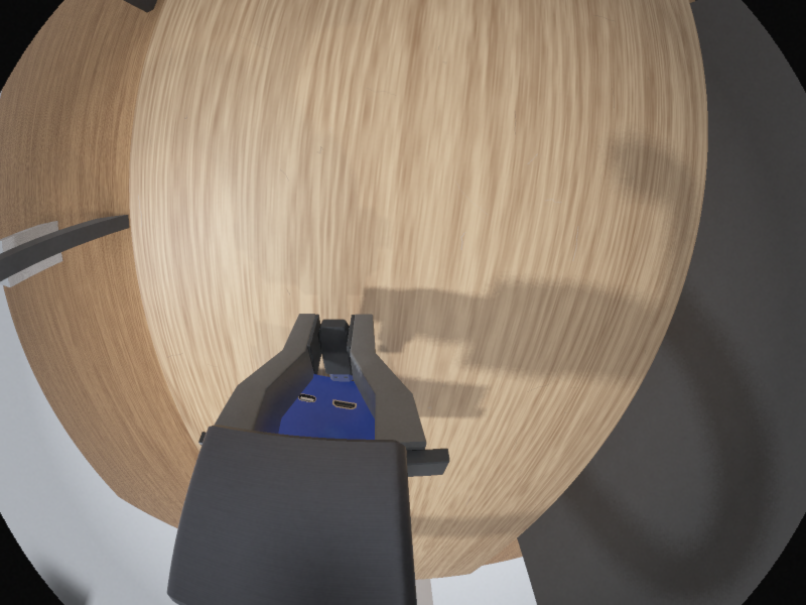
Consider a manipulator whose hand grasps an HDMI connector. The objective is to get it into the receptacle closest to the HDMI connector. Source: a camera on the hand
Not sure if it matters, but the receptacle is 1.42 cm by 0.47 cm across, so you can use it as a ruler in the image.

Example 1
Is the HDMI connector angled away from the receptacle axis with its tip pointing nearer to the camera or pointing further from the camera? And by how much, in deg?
Further, 13 deg
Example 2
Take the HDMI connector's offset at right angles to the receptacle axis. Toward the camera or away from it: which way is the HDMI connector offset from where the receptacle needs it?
Toward
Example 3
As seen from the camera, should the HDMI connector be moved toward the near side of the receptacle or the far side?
far
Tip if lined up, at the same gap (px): [348, 378]
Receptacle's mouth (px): [344, 404]
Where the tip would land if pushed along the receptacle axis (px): [338, 405]
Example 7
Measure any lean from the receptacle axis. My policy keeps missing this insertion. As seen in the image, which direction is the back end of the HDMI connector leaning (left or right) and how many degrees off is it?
Left, 10 degrees
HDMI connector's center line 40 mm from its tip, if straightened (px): [349, 322]
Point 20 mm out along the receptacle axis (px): [347, 382]
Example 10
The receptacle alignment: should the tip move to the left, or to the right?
Right
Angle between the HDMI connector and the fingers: 90 deg
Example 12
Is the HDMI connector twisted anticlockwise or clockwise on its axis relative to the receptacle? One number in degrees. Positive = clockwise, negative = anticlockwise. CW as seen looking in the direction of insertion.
-2
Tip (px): [341, 378]
